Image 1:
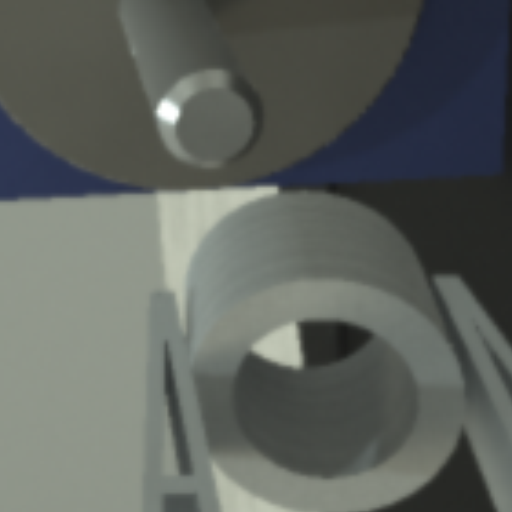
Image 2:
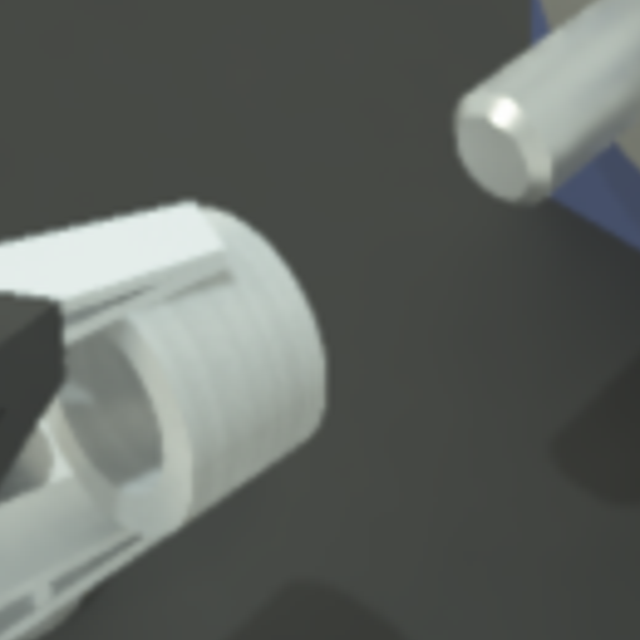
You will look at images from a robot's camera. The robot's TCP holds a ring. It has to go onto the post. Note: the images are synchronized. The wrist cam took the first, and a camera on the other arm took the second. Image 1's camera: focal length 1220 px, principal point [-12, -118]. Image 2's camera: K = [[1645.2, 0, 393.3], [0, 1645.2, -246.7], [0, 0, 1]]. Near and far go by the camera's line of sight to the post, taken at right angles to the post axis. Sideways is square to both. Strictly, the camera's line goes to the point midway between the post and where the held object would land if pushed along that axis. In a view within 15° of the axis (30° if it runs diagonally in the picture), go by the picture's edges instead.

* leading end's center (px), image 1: [303, 297]
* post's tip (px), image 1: [214, 125]
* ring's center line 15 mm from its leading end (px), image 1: [320, 379]
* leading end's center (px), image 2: [240, 326]
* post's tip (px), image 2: [492, 156]
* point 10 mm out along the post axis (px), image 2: [437, 199]
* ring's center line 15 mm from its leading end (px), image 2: [131, 392]
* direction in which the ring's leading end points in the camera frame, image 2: [0.68, -0.21, 0.70]
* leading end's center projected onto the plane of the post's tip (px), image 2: [460, 159]
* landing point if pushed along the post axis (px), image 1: [236, 156]
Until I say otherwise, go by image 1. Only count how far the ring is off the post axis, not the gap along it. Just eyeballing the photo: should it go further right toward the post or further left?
It should go further left.
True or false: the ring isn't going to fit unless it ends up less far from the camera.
True
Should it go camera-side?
Yes.
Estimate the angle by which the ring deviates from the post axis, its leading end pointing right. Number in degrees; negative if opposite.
+8
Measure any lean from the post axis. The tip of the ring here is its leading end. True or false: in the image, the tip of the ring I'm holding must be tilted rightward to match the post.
False
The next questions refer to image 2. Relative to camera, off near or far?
Far
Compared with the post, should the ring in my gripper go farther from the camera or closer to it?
It should go closer to the camera.
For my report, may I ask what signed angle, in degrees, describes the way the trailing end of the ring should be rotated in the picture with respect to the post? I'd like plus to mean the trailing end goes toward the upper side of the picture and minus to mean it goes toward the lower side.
-5°
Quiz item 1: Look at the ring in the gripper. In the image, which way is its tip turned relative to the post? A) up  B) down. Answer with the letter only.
B
